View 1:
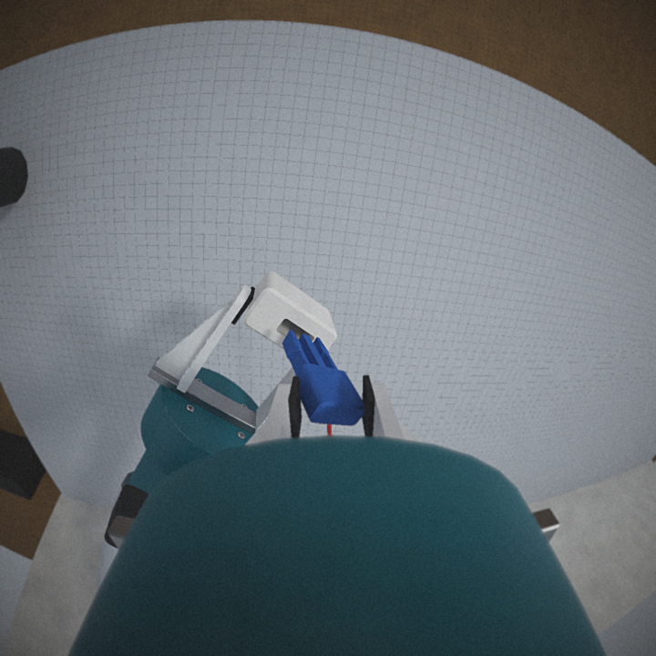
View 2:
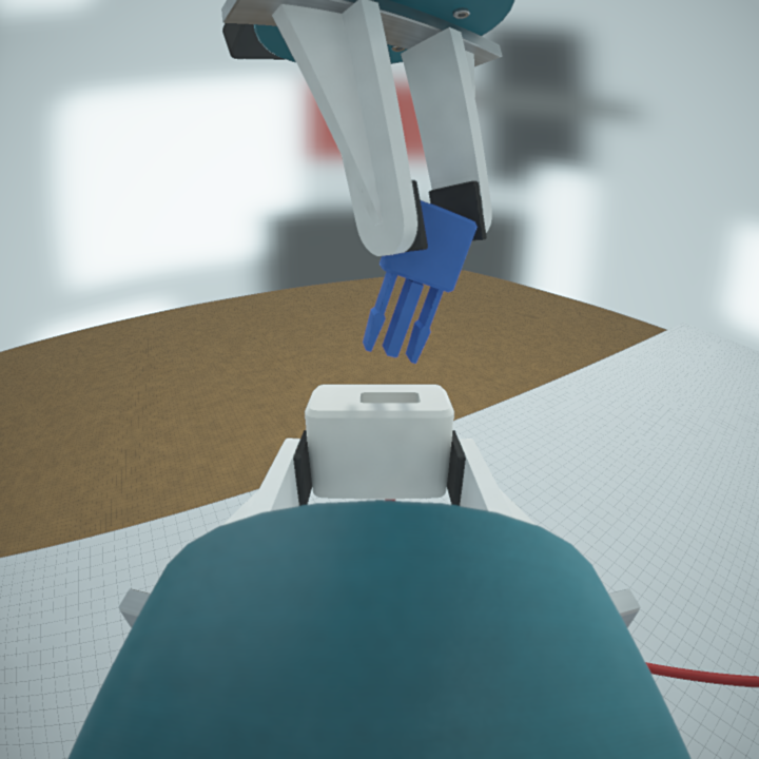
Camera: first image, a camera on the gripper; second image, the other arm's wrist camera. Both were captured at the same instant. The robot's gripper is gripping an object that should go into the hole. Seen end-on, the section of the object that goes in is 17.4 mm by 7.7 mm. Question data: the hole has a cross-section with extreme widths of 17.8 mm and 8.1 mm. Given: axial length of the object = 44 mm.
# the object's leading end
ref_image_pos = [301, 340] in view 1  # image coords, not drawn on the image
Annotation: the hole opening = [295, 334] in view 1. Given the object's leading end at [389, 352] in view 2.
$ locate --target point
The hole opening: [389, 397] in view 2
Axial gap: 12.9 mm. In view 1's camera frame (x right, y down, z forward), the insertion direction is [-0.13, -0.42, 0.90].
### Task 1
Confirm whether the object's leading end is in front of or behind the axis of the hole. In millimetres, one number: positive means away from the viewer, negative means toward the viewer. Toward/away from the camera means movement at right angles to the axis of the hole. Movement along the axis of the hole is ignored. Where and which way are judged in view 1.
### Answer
-2.8
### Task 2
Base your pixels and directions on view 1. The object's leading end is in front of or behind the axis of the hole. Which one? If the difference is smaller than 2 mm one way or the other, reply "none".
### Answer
in front
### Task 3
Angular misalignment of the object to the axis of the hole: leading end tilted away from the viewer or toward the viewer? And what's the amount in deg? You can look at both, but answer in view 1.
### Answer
toward, 13°
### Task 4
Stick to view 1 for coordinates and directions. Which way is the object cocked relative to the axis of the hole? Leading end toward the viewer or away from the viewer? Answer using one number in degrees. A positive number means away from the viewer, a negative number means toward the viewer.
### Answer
-13
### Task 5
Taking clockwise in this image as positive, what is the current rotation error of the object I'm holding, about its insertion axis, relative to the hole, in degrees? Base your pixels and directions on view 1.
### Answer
-10°
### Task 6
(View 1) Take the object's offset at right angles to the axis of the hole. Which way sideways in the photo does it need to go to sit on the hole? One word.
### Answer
left
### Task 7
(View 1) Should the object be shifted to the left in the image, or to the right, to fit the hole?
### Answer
It should be shifted to the left.
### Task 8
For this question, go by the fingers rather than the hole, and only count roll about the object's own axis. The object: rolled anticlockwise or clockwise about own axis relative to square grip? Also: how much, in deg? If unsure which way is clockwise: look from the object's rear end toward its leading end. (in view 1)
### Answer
clockwise, 34°
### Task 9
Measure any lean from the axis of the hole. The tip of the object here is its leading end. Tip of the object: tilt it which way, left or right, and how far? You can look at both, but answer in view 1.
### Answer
13° to the right
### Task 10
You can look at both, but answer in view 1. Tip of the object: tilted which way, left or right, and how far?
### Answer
13° to the left
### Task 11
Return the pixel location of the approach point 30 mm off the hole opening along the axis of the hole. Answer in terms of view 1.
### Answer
[298, 367]
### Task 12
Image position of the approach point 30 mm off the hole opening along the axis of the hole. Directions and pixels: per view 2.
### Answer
[390, 297]
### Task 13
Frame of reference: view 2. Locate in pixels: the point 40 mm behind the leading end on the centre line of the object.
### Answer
[435, 223]
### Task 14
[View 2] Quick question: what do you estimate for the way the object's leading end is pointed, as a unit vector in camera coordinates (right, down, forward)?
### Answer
[-0.32, 0.88, 0.34]
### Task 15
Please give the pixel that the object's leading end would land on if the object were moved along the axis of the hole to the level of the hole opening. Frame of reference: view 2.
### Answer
[388, 393]
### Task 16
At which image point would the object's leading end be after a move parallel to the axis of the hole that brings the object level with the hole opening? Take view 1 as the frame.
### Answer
[299, 328]
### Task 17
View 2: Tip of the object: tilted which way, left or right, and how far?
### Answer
18° to the left
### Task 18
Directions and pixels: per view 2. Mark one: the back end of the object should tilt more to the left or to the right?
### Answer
left
